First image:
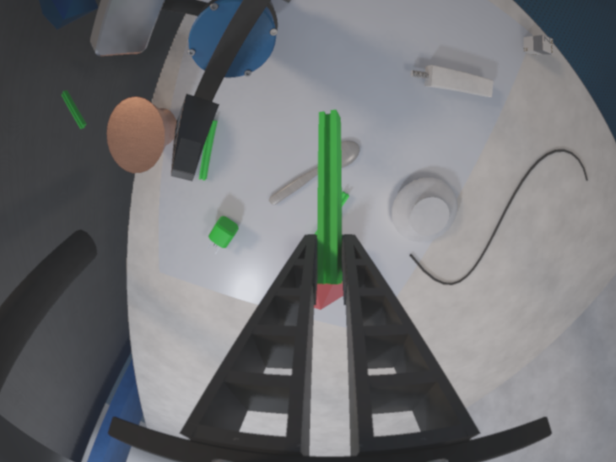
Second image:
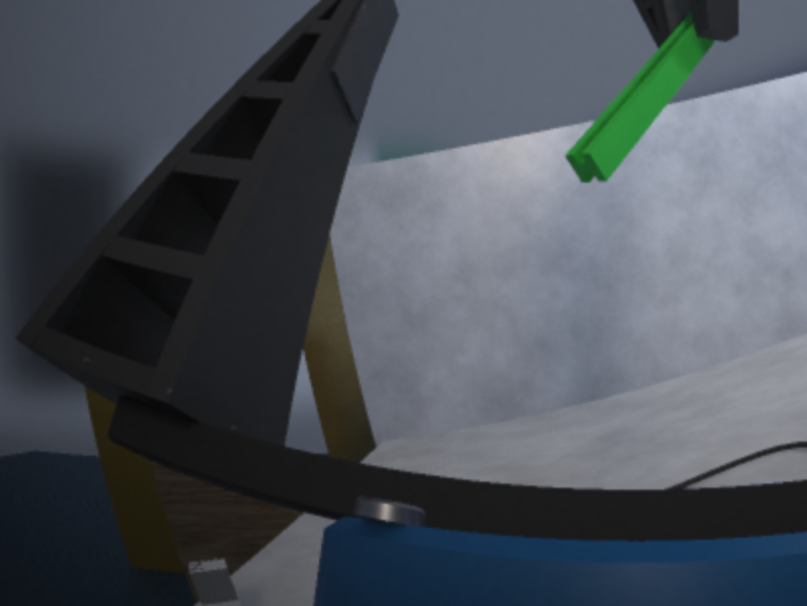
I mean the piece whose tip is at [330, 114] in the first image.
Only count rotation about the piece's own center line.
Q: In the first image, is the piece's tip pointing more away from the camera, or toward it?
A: away
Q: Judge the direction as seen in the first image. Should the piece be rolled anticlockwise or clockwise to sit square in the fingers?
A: clockwise
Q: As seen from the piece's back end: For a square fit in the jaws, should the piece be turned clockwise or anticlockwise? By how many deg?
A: clockwise, 17°
